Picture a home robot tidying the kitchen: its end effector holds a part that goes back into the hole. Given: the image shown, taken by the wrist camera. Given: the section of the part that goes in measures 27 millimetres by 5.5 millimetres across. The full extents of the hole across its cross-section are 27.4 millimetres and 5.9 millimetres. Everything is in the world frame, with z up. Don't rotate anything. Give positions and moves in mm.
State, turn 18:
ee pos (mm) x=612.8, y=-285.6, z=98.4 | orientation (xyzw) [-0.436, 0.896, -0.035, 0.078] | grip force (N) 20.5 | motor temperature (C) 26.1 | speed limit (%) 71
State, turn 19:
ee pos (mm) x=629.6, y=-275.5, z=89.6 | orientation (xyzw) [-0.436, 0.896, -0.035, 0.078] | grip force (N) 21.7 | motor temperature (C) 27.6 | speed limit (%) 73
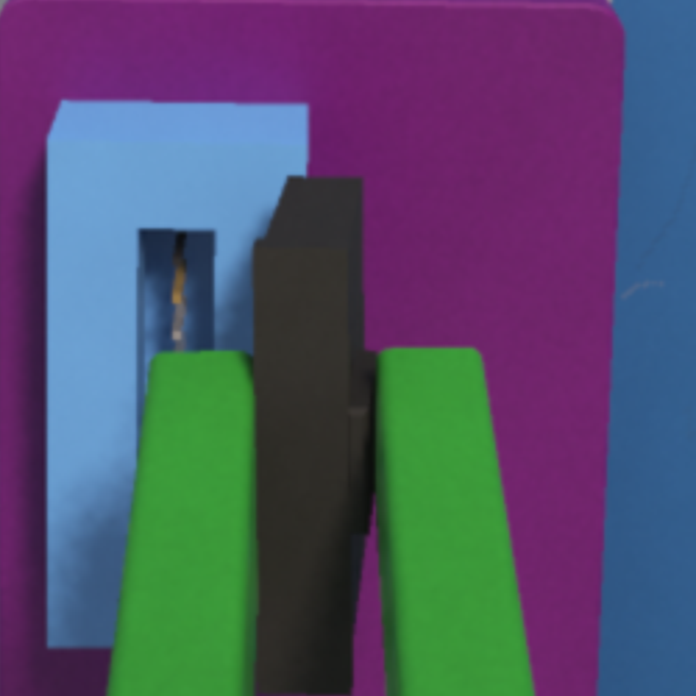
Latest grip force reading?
21.7 N
